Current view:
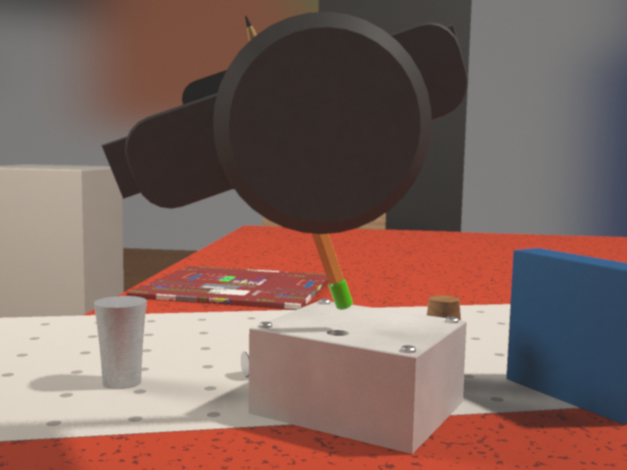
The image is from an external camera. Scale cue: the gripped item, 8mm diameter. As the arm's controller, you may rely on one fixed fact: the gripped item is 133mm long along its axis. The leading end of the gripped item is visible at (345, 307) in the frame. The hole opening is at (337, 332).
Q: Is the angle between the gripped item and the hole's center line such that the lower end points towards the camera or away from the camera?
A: away

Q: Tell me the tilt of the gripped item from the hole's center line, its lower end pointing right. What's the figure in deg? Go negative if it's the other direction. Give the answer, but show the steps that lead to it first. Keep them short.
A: Lower end at (345, 307)
50 mm back along its center line: (310, 204)
If it were straight, that would be at (348, 197)
The difference has a component of 37.3 px left
At about 2.26 px/mm, that's 37.3 / 2.26 = 16.5 mm
Its top leans asin(16.5 / 50) = 19° that way, so its lower end points right
So: +19

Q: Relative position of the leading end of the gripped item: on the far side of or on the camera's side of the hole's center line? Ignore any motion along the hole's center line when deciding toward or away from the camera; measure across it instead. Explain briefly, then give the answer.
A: Lower end at (345, 307), hole at (337, 332)
Gap along the axis ≈ 10.4 mm
Pushed straight in, it lands at (344, 329)
Its miss has a component of 3.8 px away from the camera
Scale that way ≈ 0.59 px/mm
Offset = 3.8 / 0.59 = 6.4 mm
So: far side

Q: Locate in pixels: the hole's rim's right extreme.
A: (349, 333)

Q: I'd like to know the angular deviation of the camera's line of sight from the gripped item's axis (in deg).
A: 70°

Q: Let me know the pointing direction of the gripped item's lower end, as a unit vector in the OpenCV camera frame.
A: [0.32, 0.92, 0.23]

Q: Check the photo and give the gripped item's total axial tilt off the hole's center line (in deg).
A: 21°
